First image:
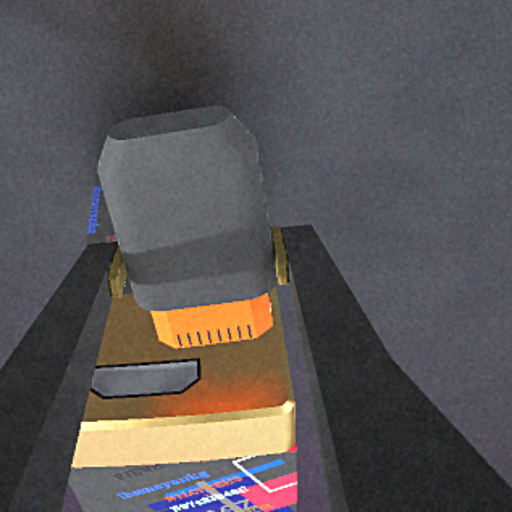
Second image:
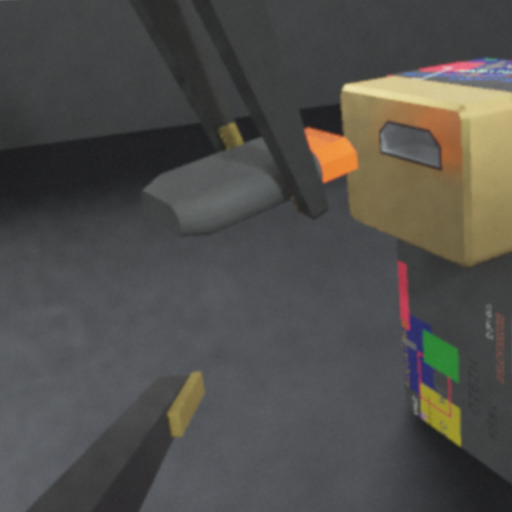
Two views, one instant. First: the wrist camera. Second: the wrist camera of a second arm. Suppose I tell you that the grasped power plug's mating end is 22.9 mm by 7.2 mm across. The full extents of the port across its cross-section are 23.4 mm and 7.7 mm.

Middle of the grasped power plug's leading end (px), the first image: (216,331)
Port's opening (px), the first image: (142,379)
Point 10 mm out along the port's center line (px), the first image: (134,351)
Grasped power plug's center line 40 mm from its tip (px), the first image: (177,160)
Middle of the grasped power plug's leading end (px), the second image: (329,145)
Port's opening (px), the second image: (408,143)
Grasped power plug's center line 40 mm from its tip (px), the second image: (189,201)
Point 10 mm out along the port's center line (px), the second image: (375,151)
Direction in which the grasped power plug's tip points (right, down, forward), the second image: [0.78, -0.37, 0.50]
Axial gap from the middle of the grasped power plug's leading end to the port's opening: 13 mm
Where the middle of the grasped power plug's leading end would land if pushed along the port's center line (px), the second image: (370,136)
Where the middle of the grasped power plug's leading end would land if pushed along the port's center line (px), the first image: (221,369)
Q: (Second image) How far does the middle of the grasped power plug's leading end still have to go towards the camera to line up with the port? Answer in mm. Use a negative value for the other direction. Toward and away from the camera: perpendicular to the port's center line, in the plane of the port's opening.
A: +16
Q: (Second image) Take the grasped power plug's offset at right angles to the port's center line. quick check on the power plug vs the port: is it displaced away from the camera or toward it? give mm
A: away from the camera, 16 mm
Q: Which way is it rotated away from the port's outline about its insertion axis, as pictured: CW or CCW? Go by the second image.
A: CW
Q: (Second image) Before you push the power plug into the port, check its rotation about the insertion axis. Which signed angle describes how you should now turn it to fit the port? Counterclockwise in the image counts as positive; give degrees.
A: +2°
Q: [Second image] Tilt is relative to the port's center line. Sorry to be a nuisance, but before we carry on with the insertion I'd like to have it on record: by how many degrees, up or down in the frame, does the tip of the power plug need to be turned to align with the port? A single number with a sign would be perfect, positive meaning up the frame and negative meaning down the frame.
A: -8°
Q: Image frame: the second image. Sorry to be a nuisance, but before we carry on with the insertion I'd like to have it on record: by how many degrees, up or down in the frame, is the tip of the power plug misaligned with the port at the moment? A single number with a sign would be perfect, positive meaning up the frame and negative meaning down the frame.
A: +8°
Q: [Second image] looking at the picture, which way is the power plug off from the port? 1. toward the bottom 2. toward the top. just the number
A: 2
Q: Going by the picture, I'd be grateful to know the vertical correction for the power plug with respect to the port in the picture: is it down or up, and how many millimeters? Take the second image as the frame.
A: Down, 4 mm
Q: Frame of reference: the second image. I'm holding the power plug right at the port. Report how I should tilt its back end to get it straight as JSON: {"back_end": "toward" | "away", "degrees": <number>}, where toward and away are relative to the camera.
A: {"back_end": "away", "degrees": 2}
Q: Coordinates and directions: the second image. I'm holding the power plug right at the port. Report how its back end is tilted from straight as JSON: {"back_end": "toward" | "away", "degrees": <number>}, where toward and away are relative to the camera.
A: {"back_end": "toward", "degrees": 2}
